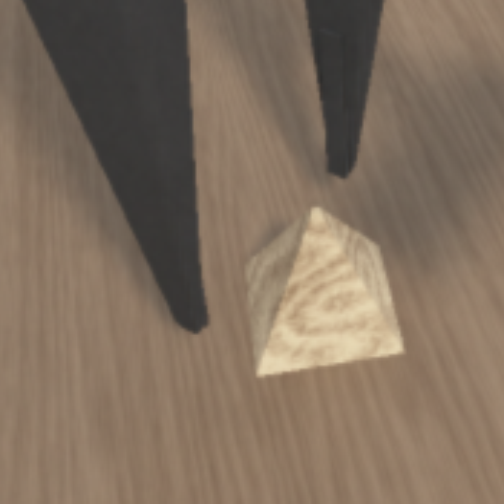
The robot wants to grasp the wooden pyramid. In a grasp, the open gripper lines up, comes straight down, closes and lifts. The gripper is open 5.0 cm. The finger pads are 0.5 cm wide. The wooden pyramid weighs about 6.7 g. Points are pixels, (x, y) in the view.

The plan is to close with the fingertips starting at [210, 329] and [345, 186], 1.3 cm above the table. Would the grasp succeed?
No.
